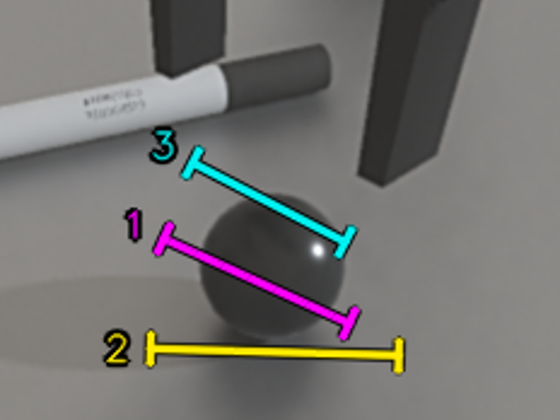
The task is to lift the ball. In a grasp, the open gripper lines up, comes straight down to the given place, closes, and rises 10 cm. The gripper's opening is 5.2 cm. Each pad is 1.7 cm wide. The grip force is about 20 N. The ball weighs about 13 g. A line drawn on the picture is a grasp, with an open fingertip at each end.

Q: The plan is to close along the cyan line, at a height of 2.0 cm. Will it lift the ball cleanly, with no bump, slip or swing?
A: No.
